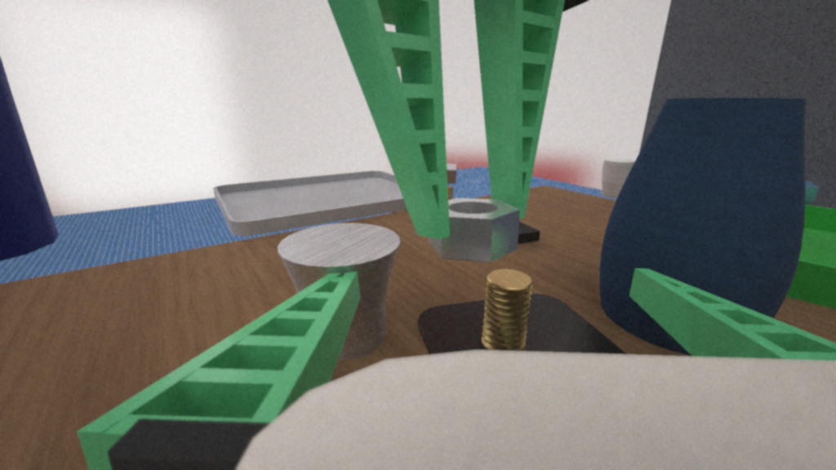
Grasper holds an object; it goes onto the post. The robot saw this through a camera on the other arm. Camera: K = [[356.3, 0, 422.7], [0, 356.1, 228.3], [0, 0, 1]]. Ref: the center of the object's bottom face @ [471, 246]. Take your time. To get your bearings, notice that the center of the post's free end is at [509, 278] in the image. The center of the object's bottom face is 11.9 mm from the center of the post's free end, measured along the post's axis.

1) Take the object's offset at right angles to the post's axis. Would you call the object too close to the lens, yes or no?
Yes

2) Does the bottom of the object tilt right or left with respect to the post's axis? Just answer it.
right

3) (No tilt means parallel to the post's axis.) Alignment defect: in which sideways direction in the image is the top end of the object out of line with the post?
Left

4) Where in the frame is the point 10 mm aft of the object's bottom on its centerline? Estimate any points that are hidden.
[472, 218]

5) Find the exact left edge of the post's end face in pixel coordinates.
[488, 275]

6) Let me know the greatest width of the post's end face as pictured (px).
43 px

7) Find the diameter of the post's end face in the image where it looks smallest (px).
18 px

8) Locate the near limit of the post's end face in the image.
[509, 287]

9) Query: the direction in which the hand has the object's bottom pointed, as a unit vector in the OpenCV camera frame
[0.02, 0.95, 0.30]

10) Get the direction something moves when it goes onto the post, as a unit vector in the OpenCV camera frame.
[-0.01, 0.94, 0.33]

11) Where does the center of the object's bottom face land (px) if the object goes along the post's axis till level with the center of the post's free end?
[469, 278]
